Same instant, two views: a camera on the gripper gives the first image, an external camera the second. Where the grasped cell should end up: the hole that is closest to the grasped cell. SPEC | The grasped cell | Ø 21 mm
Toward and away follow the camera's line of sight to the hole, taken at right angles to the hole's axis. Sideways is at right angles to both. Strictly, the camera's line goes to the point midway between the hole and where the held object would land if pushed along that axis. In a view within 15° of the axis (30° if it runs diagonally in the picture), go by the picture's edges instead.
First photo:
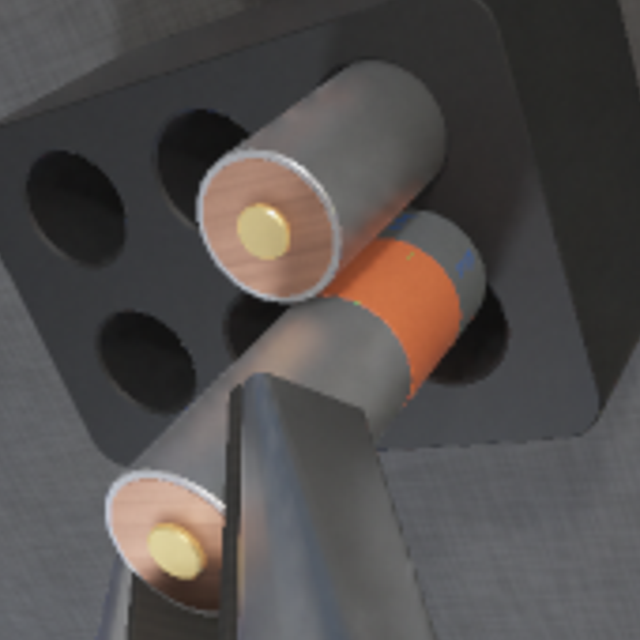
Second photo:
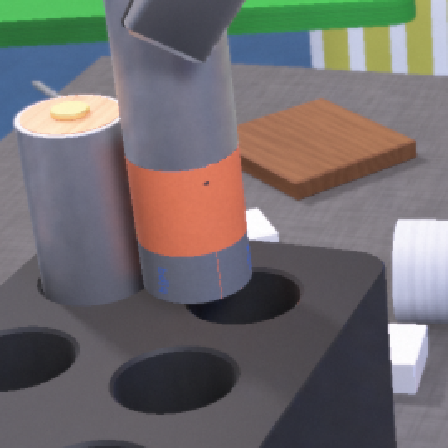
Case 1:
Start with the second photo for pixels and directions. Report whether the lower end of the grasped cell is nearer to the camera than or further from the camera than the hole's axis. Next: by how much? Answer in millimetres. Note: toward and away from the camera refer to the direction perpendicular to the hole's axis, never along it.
5.4 mm further

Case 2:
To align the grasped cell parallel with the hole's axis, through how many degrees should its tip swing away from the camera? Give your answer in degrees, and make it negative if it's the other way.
-2

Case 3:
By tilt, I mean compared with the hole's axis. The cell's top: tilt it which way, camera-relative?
Away from the camera.

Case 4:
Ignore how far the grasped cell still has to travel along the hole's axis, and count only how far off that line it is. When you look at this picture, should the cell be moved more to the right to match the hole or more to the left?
right
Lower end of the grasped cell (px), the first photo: [422, 271]
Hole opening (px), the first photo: [440, 323]
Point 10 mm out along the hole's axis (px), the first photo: [416, 353]
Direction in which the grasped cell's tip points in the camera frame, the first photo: [0.47, -0.55, 0.69]
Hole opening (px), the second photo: [244, 294]
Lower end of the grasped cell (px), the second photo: [198, 277]
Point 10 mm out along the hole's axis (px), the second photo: [239, 248]
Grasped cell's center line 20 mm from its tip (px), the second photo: [186, 185]
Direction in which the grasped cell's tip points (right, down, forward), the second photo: [0.03, 0.86, 0.51]
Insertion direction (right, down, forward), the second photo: [0.03, 0.88, 0.48]
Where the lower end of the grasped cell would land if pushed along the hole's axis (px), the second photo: [199, 286]
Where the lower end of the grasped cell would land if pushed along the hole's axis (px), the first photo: [427, 266]

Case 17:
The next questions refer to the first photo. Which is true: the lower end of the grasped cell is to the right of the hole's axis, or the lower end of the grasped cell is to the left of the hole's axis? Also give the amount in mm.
7.4 mm left

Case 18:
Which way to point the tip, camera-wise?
Away from the camera.

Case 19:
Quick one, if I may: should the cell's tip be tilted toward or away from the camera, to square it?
Away
